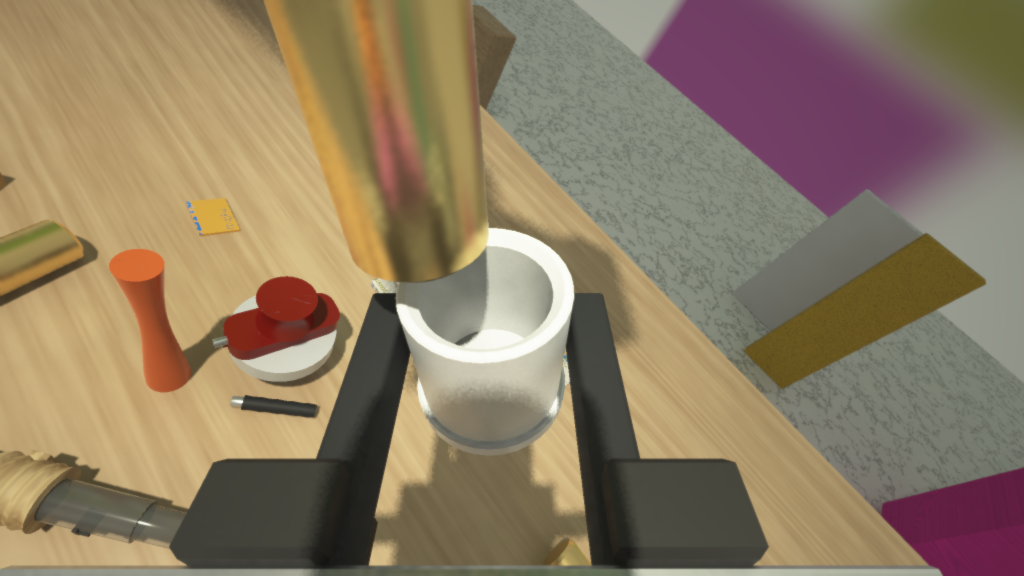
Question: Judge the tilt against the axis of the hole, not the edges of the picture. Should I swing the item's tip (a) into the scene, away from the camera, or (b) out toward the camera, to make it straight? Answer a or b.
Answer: a
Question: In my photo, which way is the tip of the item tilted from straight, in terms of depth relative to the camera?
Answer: Toward the camera
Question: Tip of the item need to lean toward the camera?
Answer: No
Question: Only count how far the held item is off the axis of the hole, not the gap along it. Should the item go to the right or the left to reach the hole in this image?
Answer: The right
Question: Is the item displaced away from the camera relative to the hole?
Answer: Yes
